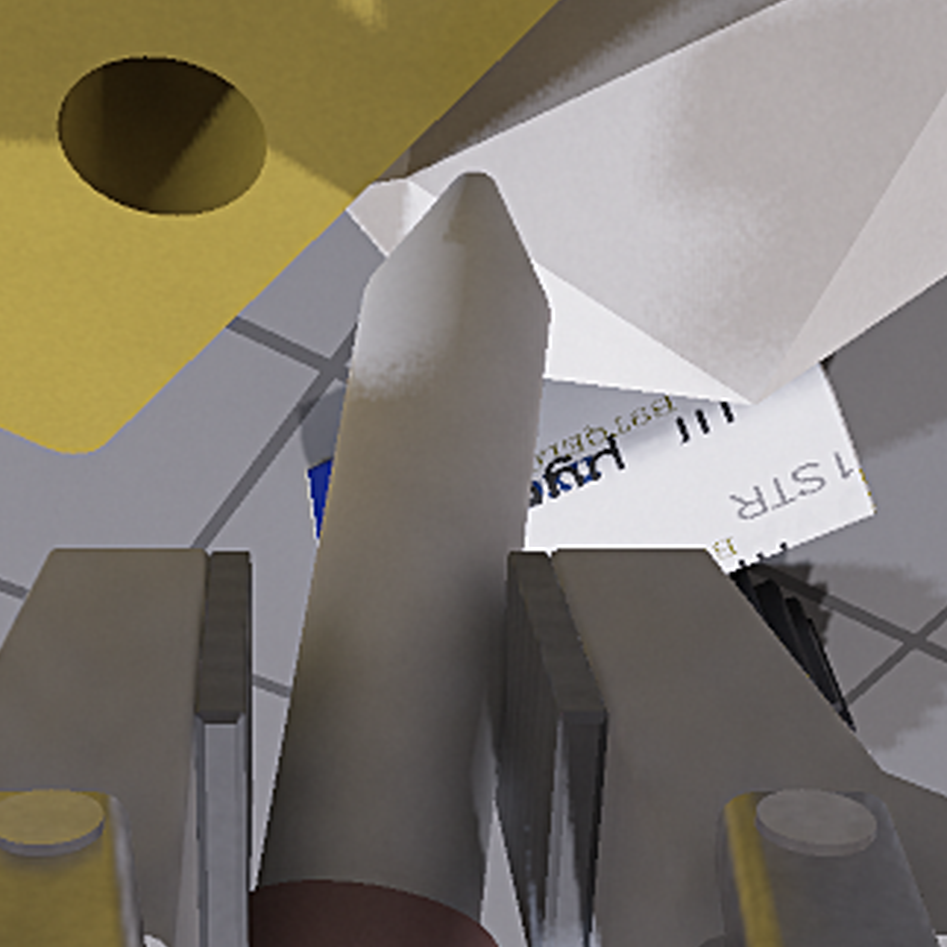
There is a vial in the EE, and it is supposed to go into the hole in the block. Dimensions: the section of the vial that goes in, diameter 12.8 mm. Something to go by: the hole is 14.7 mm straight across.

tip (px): (474, 187)
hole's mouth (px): (162, 140)
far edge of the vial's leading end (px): (471, 203)
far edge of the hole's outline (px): (162, 215)
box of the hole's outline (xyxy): [58, 56, 266, 216]
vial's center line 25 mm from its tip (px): (432, 471)
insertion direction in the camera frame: [0.08, -0.86, 0.50]
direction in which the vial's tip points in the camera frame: [0.16, -0.86, 0.48]
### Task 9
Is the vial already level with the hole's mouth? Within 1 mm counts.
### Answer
yes
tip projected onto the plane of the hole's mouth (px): (474, 184)
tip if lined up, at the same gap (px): (161, 142)
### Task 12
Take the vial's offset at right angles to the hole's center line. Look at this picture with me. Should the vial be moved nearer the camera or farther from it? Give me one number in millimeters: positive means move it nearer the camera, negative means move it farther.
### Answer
+1 mm
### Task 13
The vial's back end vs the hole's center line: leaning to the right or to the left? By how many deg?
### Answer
4° left
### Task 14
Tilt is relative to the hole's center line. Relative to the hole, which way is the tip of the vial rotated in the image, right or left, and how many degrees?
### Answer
Right, 4 degrees
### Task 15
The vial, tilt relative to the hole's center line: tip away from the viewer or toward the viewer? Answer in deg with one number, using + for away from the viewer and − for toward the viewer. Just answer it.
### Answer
-1
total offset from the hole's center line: 22 mm
